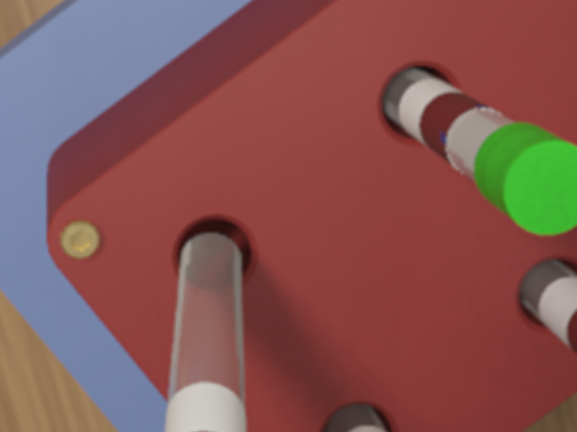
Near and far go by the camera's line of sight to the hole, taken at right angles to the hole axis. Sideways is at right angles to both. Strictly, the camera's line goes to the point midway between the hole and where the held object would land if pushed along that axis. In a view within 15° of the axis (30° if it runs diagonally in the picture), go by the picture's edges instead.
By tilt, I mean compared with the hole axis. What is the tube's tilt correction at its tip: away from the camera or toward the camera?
The tip needs 2° away from the camera.

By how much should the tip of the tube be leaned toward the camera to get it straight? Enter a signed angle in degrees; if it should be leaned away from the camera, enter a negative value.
-2°

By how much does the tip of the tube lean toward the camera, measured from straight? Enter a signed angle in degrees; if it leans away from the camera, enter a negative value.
2°

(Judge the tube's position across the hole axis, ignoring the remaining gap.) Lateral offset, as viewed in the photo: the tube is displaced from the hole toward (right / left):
Left

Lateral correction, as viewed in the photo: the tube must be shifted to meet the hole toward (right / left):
Right

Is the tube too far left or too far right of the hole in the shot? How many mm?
Left, 0.7 mm

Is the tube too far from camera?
No

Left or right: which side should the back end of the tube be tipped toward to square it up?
Right

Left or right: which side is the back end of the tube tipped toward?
Left

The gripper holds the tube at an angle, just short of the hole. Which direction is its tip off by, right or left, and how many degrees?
Right, 9 degrees
